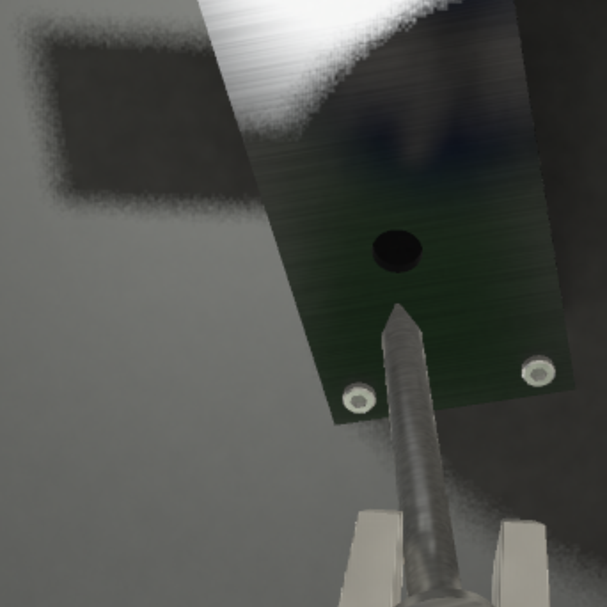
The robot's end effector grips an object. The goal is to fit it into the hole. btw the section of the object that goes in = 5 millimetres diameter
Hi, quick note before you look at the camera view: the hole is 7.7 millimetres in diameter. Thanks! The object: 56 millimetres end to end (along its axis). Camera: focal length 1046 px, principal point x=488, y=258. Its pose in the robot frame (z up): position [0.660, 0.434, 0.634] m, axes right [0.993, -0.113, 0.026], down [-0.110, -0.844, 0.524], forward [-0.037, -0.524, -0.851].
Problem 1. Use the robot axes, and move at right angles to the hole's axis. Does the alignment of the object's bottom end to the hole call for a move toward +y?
No

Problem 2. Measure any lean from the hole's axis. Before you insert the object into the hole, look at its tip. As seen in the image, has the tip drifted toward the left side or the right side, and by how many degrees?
The left side, 6 degrees

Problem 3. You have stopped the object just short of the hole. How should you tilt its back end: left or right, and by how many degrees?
Left, 6°

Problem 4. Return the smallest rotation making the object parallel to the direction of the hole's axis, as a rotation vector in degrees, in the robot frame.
[2, -7, 0]

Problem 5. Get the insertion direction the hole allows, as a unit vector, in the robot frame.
[0.00, 0.00, -1.00]

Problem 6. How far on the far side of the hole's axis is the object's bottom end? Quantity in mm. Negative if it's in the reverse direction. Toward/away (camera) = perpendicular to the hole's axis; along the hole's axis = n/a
-4.2

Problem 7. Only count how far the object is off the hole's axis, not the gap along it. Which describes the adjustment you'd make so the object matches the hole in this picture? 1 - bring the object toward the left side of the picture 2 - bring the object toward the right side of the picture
1

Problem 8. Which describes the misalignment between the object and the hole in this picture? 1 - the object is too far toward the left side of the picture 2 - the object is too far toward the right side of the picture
2

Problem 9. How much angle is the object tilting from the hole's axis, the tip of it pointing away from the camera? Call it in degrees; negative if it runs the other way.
3

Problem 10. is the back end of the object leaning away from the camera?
no

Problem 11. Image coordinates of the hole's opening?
x=397, y=251

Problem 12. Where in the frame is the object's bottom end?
x=397, y=305

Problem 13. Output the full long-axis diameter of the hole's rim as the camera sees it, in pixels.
51 px

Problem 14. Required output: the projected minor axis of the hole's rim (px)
43 px

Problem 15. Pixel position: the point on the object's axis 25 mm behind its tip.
x=412, y=422

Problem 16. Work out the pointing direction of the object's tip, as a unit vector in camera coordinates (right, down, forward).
[-0.14, -0.48, 0.86]

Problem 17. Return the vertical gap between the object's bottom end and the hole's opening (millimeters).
20.5 mm

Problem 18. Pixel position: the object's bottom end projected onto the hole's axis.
x=389, y=330

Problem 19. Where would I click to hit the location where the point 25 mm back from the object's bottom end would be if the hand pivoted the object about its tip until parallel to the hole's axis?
x=387, y=432

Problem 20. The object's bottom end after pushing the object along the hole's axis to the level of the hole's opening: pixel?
x=404, y=228
